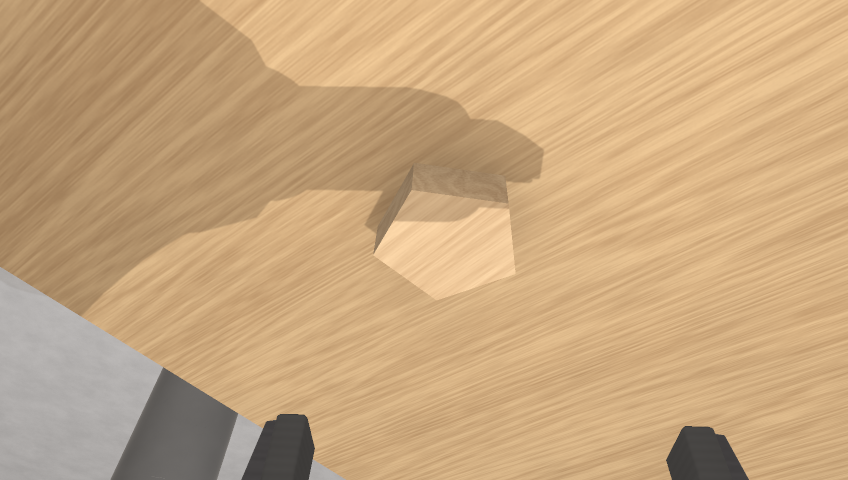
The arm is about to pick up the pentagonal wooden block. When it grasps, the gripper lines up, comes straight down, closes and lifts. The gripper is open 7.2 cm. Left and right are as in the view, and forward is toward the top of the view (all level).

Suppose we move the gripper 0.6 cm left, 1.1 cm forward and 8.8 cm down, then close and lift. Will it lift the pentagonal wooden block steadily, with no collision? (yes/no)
no
